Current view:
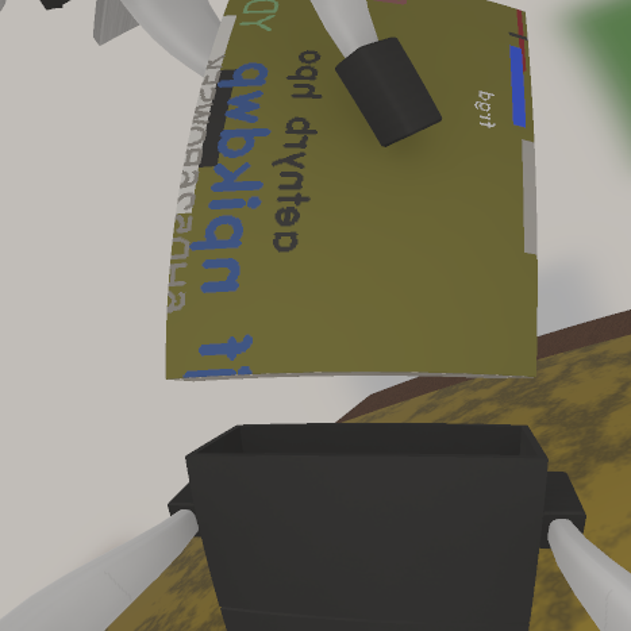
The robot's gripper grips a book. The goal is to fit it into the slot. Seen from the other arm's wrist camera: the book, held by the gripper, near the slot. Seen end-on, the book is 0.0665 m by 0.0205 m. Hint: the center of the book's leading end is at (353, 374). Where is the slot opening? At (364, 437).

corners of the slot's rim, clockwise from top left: (195, 453), (239, 426), (521, 426), (537, 455)
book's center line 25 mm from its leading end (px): (356, 248)
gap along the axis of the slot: 14 mm
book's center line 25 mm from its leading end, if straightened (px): (351, 243)
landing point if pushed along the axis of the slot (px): (356, 443)
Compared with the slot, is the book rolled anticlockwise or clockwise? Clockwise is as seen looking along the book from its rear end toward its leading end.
anticlockwise
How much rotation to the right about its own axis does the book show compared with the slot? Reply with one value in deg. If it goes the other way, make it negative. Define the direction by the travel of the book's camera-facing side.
19
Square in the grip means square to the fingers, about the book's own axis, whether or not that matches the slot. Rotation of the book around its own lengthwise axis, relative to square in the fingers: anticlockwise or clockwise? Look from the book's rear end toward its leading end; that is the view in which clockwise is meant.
clockwise
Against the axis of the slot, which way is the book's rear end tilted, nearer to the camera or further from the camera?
further
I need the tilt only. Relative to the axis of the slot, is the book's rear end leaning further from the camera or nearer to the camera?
further
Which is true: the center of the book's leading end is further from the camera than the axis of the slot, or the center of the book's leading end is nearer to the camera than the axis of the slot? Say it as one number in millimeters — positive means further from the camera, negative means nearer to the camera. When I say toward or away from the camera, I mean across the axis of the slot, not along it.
-4
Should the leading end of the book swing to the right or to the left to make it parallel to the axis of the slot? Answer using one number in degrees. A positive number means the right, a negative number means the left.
2
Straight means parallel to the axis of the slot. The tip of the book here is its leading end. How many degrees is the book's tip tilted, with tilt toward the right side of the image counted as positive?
-2°
